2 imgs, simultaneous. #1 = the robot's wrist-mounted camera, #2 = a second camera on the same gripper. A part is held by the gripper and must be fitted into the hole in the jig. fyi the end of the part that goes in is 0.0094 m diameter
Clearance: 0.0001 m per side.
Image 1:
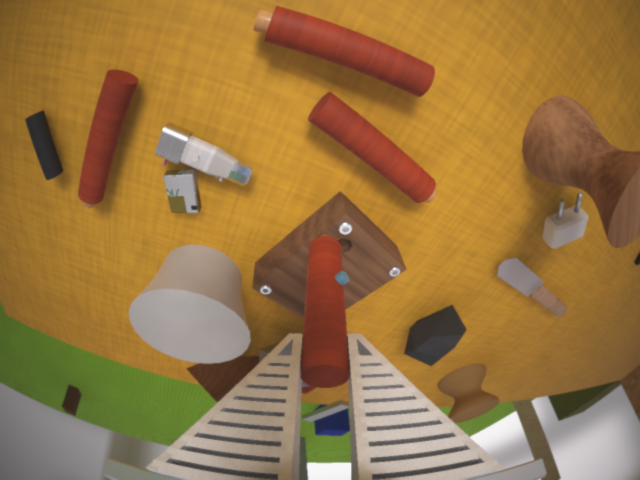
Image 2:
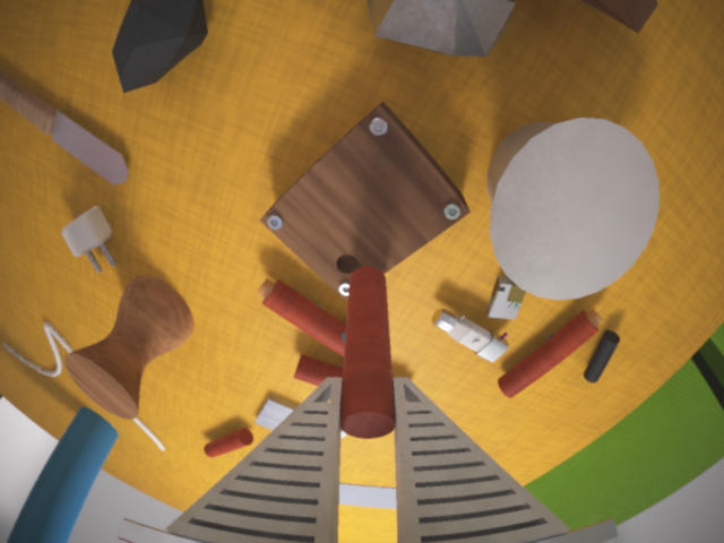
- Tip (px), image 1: [325, 242]
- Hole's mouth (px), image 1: [342, 246]
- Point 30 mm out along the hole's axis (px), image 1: [351, 289]
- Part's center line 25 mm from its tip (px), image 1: [325, 275]
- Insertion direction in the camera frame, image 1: [-0.09, -0.61, 0.79]
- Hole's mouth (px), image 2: [347, 264]
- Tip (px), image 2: [367, 273]
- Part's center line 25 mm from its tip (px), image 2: [367, 311]
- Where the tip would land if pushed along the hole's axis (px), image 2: [367, 273]
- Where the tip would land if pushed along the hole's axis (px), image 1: [324, 241]

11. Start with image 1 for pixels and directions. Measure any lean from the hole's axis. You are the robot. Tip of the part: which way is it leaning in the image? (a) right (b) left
a

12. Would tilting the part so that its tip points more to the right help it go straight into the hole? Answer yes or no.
no

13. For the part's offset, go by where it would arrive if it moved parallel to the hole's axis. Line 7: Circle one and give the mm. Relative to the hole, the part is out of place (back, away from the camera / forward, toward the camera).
Forward, toward the camera, 5.3 mm

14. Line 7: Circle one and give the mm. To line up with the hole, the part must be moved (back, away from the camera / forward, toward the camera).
Back, away from the camera, 5.3 mm

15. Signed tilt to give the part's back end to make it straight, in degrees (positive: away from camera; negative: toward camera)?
+4°

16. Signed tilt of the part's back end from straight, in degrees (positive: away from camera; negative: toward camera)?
-4°

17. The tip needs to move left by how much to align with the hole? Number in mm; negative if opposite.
-8.4
